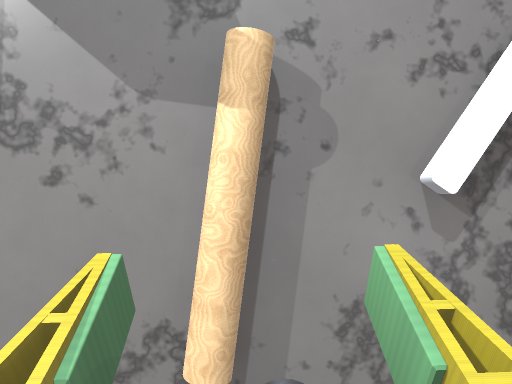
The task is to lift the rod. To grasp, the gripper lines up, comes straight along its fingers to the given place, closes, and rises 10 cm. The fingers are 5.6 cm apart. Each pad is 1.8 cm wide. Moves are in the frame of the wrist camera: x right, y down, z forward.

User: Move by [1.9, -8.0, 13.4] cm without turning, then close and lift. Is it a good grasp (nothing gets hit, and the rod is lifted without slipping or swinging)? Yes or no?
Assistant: No
